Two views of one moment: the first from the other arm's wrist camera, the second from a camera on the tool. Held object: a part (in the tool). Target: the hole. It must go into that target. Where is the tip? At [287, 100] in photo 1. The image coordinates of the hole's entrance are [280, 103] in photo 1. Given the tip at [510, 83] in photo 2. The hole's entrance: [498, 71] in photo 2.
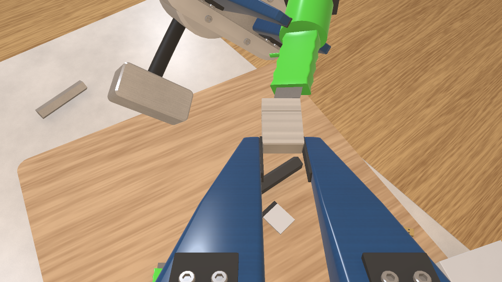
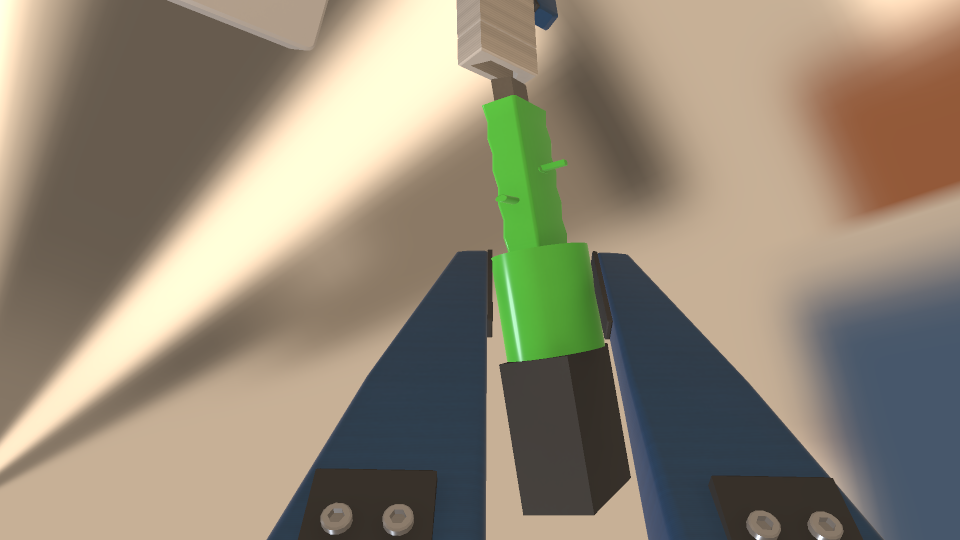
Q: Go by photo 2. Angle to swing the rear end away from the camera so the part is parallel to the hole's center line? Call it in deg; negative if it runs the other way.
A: -13
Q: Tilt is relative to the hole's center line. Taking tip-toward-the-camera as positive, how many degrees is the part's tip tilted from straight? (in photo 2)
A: 13 degrees
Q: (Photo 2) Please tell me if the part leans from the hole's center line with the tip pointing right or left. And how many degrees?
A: left, 7°
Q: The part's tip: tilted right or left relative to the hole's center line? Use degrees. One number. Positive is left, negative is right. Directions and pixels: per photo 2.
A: 7
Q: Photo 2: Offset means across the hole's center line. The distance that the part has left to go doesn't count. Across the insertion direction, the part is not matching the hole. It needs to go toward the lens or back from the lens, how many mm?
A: Toward the lens, 2.4 mm.
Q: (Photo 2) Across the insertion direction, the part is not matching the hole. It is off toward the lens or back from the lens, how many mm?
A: Back from the lens, 2.4 mm.
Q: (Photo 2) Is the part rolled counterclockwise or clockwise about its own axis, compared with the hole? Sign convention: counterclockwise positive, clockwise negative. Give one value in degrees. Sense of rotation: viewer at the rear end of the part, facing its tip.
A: -20
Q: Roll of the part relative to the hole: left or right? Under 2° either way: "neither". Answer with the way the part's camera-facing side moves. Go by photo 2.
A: right
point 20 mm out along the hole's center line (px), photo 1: [278, 70]
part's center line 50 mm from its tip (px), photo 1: [306, 22]
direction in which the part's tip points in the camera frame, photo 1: [-0.24, 0.87, -0.44]
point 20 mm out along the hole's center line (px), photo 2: [501, 151]
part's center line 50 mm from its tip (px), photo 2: [547, 299]
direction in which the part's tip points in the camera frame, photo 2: [-0.16, -0.98, 0.08]
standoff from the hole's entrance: 1.7 mm
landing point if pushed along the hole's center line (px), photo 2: [510, 76]
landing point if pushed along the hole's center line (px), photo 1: [288, 103]
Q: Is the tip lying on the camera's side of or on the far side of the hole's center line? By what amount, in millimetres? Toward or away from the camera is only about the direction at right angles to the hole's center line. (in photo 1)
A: far side, 0.5 mm
